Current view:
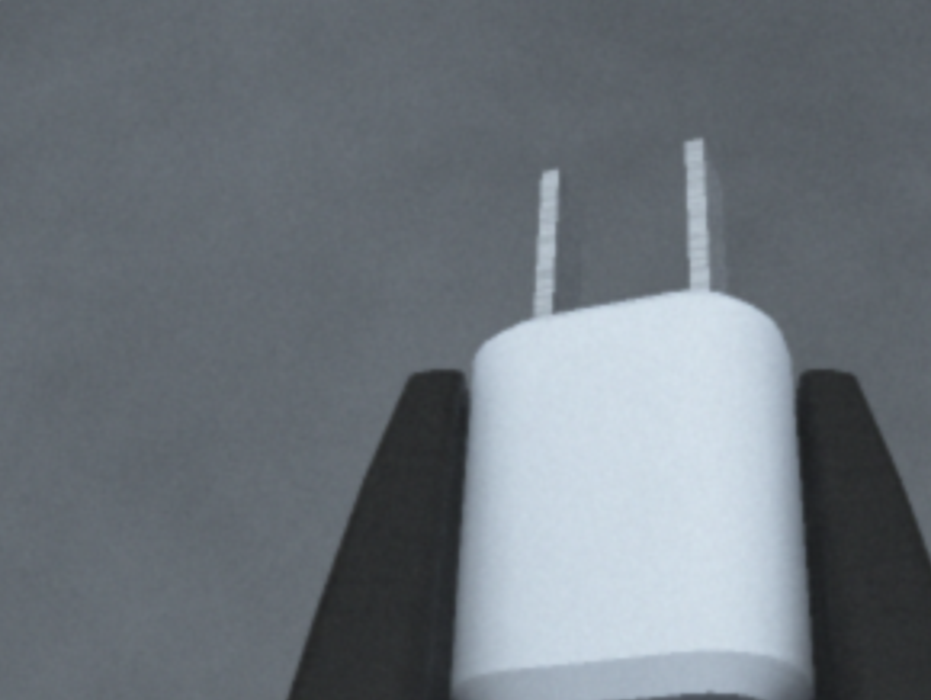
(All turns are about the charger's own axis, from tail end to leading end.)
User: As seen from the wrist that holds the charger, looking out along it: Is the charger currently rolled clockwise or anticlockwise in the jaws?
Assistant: anticlockwise

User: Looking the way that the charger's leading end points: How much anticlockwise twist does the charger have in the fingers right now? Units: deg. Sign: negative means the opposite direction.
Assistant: 17.3

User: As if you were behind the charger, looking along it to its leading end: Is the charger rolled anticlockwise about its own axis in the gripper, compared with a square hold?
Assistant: yes

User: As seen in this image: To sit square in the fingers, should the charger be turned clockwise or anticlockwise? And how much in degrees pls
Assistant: clockwise, 17.3 deg
